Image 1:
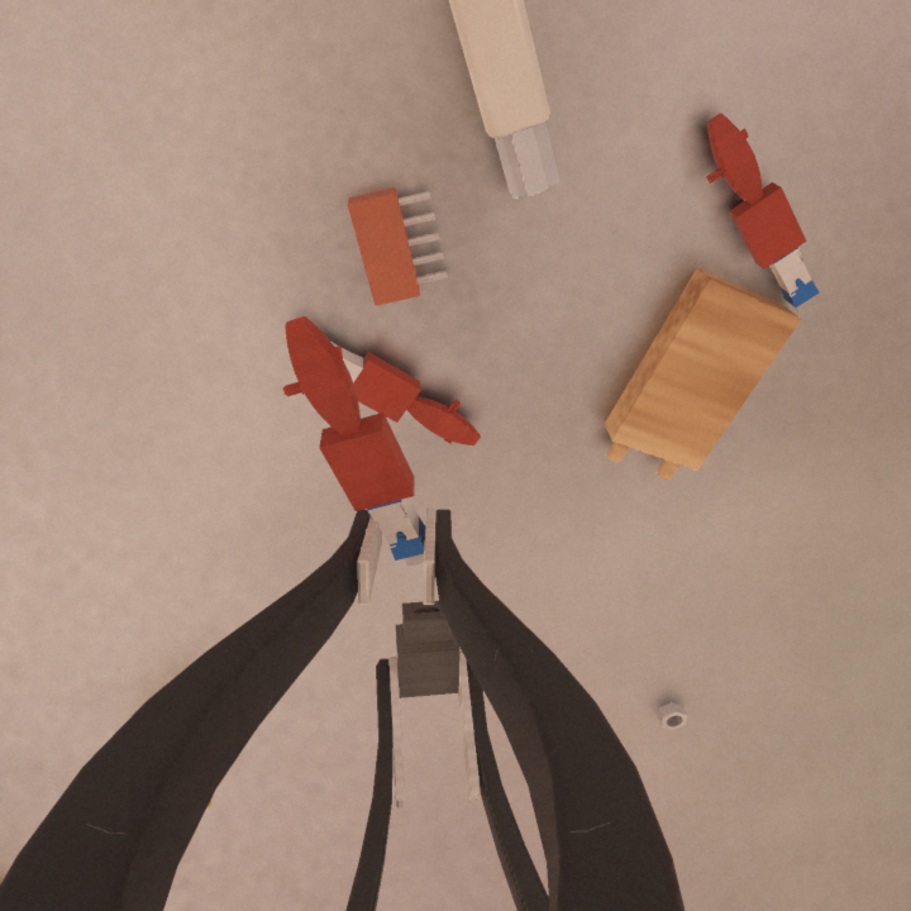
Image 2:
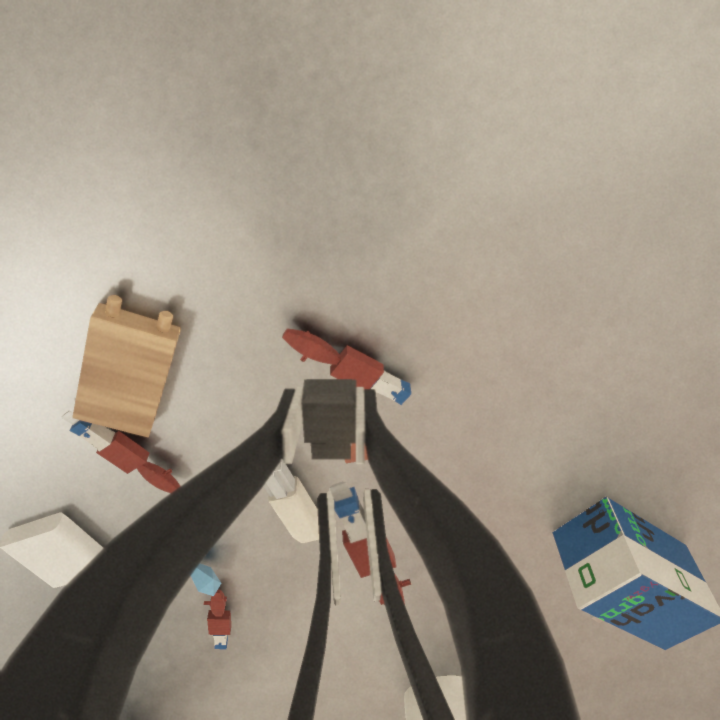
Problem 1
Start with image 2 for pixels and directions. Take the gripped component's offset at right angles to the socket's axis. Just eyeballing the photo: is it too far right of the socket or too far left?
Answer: It's too far right.
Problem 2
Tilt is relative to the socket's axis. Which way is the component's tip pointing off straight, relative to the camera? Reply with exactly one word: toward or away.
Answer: away
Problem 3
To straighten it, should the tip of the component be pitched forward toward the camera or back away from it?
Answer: The tip should be pitched forward toward the camera.
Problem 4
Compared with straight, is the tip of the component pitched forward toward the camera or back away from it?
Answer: The tip is pitched back away from the camera.
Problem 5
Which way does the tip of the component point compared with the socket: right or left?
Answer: Left
